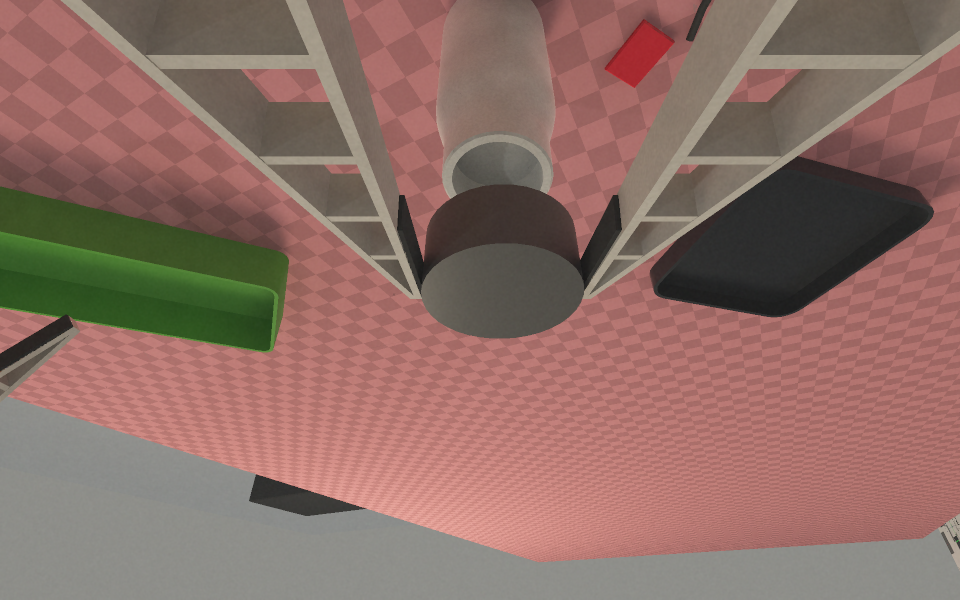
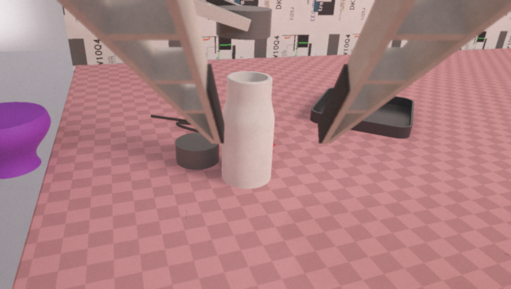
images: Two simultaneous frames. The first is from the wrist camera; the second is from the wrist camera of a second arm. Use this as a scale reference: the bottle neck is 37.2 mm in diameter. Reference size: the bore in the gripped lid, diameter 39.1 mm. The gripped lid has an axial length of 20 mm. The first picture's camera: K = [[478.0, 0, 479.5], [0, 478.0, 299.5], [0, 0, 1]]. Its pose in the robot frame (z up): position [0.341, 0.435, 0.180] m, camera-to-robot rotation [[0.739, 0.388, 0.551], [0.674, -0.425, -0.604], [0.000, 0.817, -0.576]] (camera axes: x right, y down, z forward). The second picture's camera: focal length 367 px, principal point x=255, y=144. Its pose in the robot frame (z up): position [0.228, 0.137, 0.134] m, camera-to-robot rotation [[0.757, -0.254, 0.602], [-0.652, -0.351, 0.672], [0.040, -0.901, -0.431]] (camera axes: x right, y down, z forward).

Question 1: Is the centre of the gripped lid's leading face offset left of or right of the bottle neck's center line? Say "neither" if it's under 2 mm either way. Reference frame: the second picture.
Left
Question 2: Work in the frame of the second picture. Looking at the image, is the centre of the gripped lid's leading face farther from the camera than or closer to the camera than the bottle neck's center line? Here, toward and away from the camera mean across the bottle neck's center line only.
Farther
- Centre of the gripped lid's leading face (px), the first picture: x=500, y=240
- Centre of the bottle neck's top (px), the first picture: x=497, y=180
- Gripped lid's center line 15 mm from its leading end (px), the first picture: x=501, y=282
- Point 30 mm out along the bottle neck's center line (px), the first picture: x=499, y=248
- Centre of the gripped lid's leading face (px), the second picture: x=243, y=35
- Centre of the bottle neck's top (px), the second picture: x=249, y=76
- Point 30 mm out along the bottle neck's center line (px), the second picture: x=250, y=38
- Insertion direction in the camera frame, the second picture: [-0.04, 0.90, 0.43]
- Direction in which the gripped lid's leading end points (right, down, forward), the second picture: [-0.04, 0.90, 0.43]
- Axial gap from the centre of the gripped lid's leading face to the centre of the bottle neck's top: 0.0325 m
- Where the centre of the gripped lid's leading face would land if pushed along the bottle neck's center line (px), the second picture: x=242, y=76
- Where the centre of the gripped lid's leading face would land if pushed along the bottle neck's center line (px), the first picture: x=497, y=165
